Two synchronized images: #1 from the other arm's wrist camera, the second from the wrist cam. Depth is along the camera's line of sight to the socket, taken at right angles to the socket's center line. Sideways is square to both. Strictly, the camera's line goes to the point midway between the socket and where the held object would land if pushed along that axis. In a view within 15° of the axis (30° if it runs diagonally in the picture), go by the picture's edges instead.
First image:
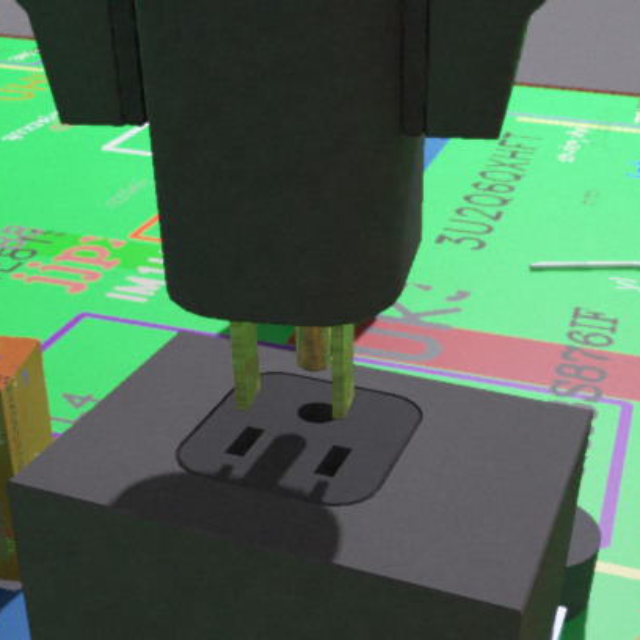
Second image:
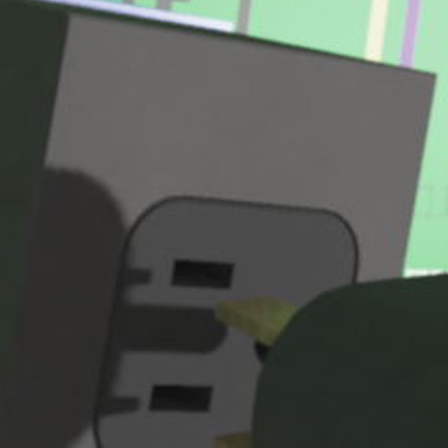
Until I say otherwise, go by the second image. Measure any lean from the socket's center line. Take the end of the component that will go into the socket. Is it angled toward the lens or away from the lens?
Away from the lens

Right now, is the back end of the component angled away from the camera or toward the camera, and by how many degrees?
Toward the camera, 2 degrees

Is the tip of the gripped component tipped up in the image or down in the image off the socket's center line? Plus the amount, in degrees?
down, 2°

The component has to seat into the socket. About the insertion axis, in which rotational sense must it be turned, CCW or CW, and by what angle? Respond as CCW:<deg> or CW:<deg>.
CW:9

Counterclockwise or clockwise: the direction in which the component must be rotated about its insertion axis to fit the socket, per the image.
clockwise
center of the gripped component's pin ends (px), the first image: x=304, y=385
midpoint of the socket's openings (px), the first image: x=302, y=432
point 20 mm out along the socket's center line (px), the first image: x=304, y=297
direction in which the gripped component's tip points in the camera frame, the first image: [0.03, 0.84, 0.54]
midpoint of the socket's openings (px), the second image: x=232, y=338
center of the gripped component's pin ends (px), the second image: x=282, y=365
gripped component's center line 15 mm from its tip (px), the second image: x=400, y=428
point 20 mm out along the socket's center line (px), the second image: x=380, y=424
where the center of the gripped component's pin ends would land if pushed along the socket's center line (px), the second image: x=235, y=338
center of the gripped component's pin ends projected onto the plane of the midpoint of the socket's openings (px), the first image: x=303, y=431
